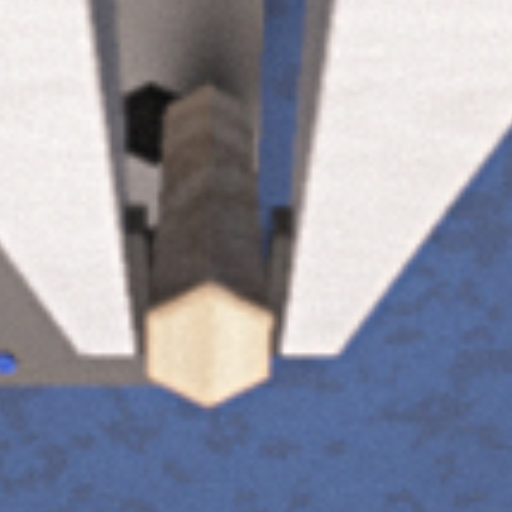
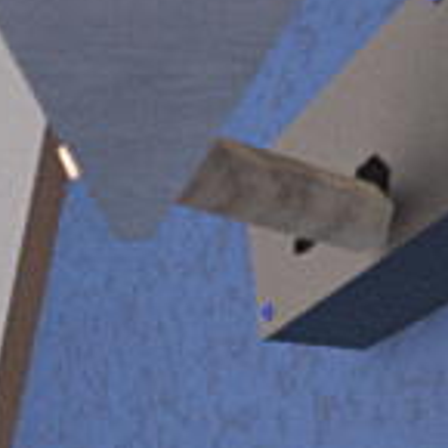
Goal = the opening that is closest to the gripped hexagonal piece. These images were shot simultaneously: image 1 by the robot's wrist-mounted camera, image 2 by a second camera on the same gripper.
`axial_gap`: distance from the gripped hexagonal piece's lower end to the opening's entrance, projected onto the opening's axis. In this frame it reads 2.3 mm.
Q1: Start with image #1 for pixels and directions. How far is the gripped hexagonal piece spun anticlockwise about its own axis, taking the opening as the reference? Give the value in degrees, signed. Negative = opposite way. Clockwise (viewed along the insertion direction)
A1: 0
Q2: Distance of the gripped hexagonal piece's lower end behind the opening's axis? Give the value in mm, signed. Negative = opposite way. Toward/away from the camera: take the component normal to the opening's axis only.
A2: -1.0
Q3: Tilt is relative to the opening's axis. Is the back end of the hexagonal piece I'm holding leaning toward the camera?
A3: Yes.
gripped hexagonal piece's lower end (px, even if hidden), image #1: (209, 129)
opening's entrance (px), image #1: (151, 125)
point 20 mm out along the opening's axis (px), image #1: (146, 196)
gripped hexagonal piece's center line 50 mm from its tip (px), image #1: (208, 277)
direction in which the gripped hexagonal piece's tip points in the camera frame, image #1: [-0.03, -0.51, 0.86]
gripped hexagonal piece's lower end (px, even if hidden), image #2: (369, 219)
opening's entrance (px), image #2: (370, 186)
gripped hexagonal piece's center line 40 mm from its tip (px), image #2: (210, 173)
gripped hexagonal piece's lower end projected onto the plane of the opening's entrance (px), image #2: (379, 221)
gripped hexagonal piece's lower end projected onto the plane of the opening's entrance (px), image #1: (209, 122)
